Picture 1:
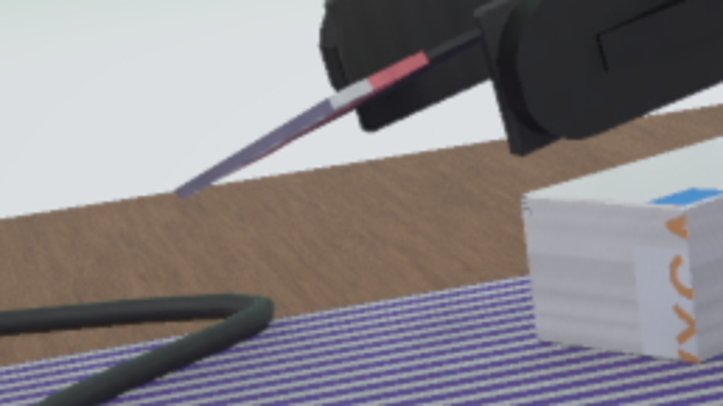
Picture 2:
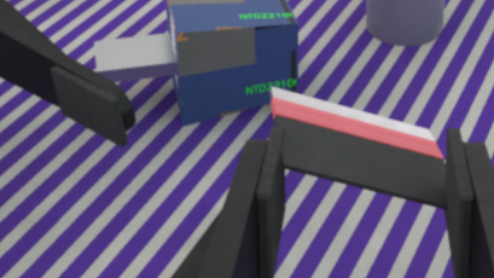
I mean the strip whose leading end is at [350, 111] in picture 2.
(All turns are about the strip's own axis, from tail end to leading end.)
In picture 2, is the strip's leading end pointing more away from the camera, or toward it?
away
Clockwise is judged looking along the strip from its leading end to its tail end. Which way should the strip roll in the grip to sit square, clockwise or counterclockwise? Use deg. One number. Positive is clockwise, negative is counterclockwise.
19
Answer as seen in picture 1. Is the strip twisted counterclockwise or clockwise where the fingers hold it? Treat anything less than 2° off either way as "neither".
counterclockwise
